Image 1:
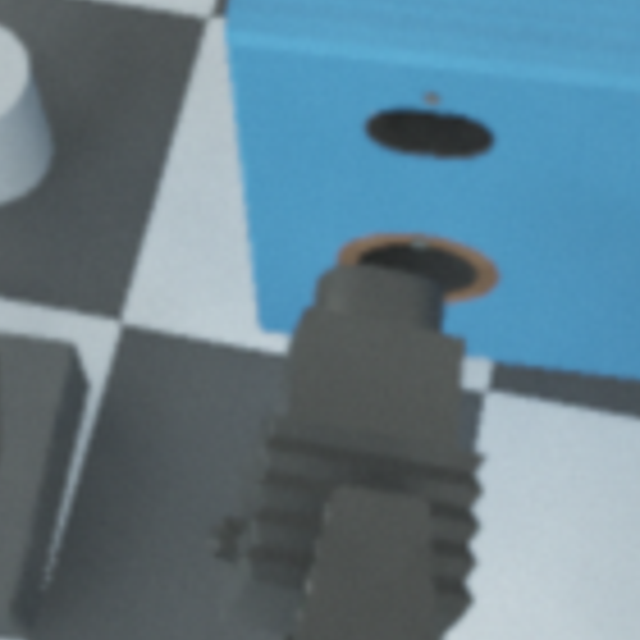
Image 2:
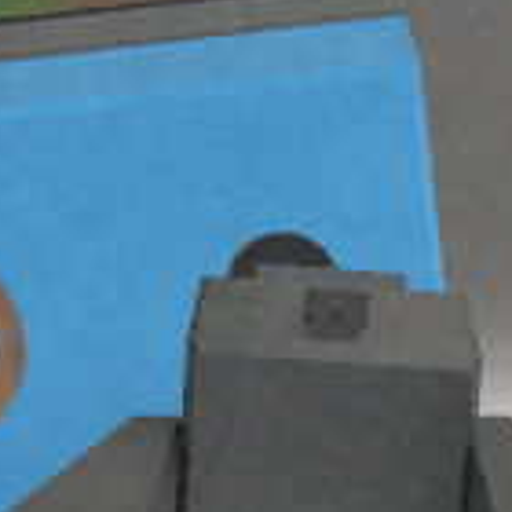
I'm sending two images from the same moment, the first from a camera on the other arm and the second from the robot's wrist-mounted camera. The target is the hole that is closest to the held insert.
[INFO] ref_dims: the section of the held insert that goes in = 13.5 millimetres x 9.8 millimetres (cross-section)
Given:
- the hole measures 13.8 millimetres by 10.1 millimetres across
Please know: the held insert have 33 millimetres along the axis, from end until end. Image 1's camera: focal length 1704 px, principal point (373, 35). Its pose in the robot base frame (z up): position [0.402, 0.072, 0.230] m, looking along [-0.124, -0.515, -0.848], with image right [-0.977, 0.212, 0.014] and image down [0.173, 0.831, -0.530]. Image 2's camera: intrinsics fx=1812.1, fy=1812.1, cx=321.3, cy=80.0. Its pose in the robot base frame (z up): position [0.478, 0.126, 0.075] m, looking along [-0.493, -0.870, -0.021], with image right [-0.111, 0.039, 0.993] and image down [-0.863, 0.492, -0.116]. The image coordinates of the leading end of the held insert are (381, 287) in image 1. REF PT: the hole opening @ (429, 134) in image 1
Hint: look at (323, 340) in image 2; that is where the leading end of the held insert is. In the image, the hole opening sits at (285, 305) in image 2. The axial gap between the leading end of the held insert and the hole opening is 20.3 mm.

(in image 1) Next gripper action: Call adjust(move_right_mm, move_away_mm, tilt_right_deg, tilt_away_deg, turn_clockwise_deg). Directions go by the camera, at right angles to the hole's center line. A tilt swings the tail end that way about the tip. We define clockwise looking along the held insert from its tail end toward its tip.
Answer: adjust(3.0, 3.9, 0, 0, -11)
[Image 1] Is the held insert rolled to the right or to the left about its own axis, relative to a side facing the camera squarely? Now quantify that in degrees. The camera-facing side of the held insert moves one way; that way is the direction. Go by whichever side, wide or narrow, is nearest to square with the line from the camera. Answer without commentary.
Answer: Right, 9°
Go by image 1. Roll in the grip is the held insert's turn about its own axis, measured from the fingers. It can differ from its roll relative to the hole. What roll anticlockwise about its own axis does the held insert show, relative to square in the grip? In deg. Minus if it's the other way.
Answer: -4
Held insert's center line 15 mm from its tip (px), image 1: (362, 429)
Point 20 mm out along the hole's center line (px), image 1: (408, 303)
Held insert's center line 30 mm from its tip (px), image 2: (323, 481)
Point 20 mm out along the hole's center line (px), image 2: (280, 376)
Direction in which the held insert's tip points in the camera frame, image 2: [0.00, -0.18, 0.98]
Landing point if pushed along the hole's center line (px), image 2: (323, 272)
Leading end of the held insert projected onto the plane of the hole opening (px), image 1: (404, 113)
